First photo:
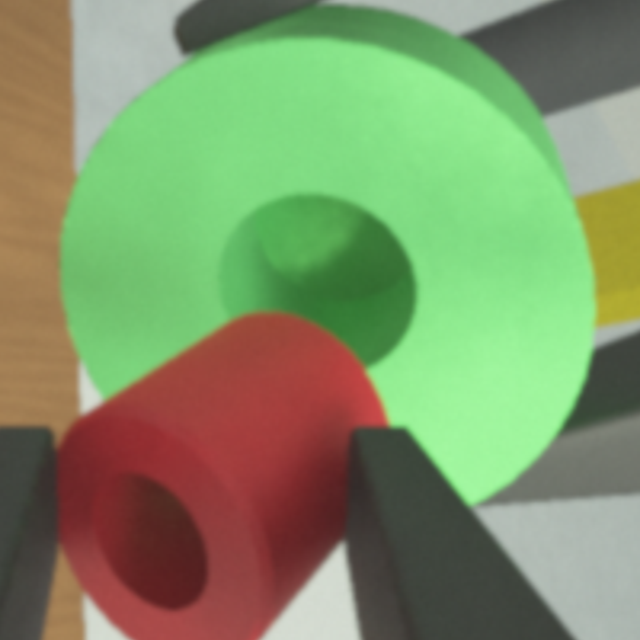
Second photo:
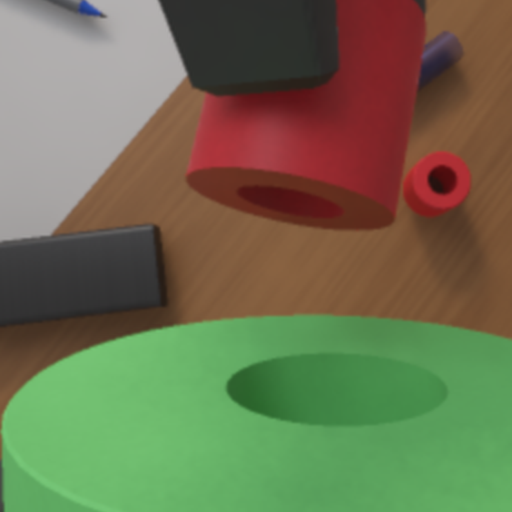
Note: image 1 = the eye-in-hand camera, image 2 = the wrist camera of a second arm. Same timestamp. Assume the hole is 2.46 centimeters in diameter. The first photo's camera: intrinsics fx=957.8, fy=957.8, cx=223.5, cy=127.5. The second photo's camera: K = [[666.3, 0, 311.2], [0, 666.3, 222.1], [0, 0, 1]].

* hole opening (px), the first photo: (315, 288)
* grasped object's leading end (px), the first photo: (287, 420)
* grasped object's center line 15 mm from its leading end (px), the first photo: (206, 490)
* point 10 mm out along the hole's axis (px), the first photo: (301, 325)
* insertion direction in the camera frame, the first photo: [0.24, -0.27, 0.93]
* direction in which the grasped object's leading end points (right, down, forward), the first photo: [0.55, -0.18, 0.81]
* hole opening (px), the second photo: (336, 383)
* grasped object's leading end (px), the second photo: (290, 202)
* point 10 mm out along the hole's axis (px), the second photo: (337, 295)
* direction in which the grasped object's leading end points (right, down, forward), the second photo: [-0.19, 0.96, -0.20]
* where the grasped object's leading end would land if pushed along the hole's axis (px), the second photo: (289, 377)
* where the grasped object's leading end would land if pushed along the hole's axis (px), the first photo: (316, 330)
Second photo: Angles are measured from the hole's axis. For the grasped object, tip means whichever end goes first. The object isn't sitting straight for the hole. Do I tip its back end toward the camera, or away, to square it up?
Toward
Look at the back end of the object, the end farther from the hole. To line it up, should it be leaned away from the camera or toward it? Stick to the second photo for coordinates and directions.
Toward it
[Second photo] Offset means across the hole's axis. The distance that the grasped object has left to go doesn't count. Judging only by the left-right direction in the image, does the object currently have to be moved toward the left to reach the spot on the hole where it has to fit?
No
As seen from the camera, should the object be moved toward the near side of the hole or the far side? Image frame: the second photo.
near
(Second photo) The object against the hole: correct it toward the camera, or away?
toward the camera
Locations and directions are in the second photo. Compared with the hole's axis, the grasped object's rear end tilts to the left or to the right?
right
